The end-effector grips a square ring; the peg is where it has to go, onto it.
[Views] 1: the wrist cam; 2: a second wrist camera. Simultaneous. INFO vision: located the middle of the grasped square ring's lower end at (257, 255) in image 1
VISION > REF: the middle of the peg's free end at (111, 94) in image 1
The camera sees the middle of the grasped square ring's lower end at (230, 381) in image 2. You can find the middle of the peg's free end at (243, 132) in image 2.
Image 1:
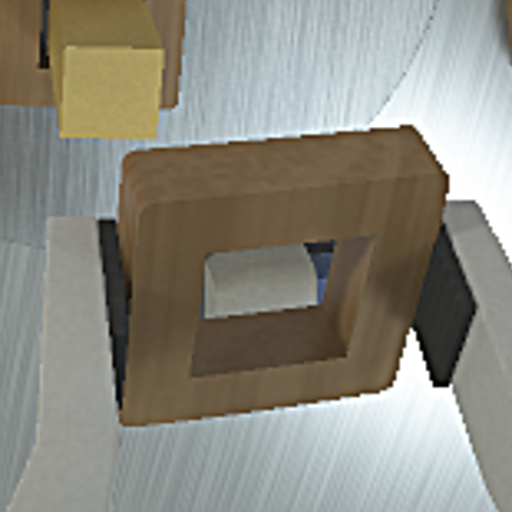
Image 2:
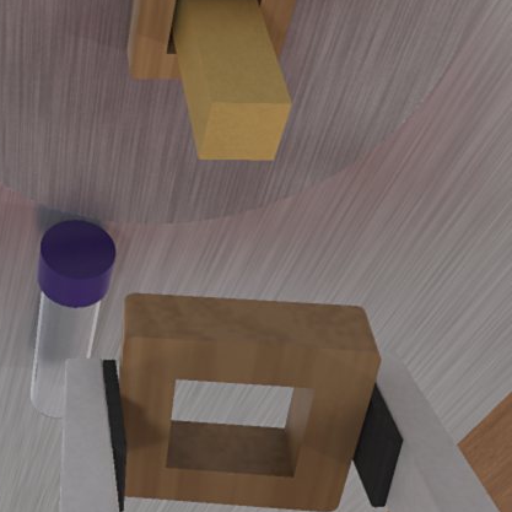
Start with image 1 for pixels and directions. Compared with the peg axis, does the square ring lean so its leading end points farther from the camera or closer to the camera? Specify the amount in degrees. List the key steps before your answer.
Leading end at (257, 255)
10 mm back along its center line: (286, 322)
If it were straight, that would be at (278, 305)
The difference has a component of 20.3 px farther from the camera
At about 8.56 px/mm, that's 20.3 / 8.56 = 2.4 mm
Its tail end leans asin(2.4 / 10) = 14° that way, so its leading end points closer to the camera
=> 14° closer
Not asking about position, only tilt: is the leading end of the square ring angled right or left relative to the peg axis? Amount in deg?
2° left
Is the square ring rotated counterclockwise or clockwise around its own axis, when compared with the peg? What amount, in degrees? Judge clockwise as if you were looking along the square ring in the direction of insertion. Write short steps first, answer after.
Across its leading end, its midline runs from (112, 269) to (393, 238)
Matched to the peg, that would run from (112, 264) to (392, 243)
So it's rolled about 3° counterclockwise
=> 3° counterclockwise
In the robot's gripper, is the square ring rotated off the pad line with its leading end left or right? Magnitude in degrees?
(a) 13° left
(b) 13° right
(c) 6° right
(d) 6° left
d
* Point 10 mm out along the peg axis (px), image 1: (119, 122)
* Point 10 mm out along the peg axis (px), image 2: (255, 174)
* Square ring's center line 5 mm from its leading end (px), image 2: (234, 410)
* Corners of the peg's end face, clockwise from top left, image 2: (212, 102), (291, 103), (273, 160), (198, 159)
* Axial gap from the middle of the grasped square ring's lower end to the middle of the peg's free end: 47.5 mm
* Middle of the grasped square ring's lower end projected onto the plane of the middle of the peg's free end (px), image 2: (182, 137)
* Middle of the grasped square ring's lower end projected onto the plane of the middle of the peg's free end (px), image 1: (187, 86)
